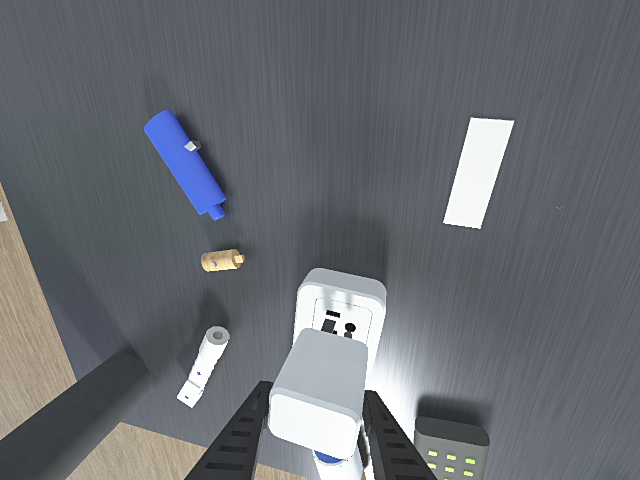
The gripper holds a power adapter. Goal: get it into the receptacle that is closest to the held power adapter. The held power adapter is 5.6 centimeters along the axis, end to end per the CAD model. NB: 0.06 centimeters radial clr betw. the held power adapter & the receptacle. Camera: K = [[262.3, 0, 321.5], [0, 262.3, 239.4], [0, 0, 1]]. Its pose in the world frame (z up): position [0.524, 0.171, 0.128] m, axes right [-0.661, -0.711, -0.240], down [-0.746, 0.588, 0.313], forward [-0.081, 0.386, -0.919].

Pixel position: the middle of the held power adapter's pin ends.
[338, 331]
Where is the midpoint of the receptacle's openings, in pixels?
[340, 325]
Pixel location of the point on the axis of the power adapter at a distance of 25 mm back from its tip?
[328, 364]
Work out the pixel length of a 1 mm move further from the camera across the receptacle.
1.4
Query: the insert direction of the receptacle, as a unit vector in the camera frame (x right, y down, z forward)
[0.24, -0.31, 0.92]
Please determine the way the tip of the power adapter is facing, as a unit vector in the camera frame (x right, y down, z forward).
[0.24, -0.31, 0.92]
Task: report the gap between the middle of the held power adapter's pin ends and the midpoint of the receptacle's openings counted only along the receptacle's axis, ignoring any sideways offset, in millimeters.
6.3 mm
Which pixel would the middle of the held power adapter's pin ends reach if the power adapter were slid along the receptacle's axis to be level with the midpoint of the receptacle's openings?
[340, 324]
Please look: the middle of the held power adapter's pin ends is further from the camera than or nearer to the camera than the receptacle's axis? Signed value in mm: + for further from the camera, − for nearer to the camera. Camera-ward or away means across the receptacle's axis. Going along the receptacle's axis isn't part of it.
0.0
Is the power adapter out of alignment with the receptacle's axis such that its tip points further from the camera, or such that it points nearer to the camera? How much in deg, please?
0 degrees
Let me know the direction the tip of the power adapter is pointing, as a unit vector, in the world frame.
[0.00, 0.00, -1.00]
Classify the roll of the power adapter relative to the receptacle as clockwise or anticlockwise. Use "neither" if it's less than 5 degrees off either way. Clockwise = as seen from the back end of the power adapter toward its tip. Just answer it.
neither
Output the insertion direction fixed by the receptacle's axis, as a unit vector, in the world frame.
[0.00, 0.00, -1.00]
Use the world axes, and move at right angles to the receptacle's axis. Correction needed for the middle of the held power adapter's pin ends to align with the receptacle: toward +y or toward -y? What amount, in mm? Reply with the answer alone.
-y, 0.1 mm
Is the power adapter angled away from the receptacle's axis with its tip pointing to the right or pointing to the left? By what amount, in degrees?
0 degrees
